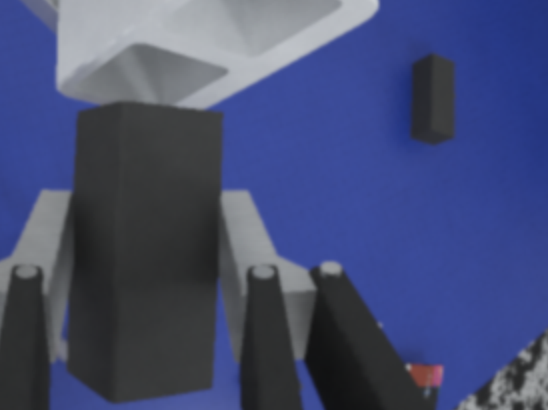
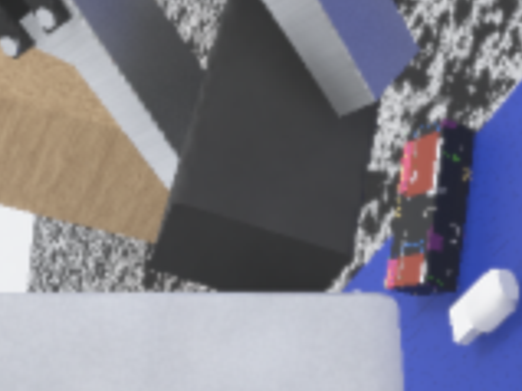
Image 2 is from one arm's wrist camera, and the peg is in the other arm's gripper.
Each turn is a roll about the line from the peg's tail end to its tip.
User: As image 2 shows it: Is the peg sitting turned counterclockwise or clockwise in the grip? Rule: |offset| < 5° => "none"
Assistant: counterclockwise
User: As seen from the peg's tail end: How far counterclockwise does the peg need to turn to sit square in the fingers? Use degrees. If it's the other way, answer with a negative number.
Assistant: 29.1
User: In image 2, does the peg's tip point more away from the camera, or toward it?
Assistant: toward
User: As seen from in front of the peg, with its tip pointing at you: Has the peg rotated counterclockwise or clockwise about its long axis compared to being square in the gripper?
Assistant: counterclockwise
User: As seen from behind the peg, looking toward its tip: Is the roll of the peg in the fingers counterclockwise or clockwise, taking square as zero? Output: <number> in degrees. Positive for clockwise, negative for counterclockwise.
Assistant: 29.1
